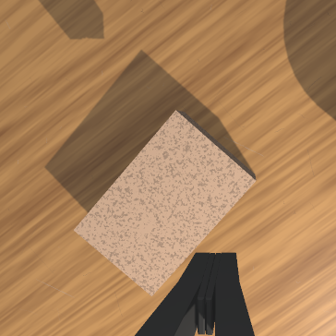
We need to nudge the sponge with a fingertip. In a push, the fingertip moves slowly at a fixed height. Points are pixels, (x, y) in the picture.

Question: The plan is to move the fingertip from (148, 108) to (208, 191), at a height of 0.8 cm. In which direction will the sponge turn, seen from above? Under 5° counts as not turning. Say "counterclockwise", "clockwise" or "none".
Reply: clockwise
